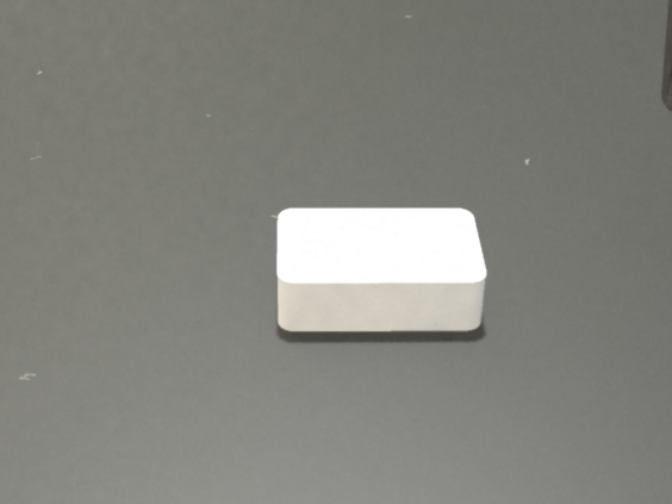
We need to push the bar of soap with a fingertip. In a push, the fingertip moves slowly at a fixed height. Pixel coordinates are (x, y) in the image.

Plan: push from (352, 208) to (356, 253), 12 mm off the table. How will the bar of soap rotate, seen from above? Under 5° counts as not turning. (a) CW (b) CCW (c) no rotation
b

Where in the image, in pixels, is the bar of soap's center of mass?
(377, 268)
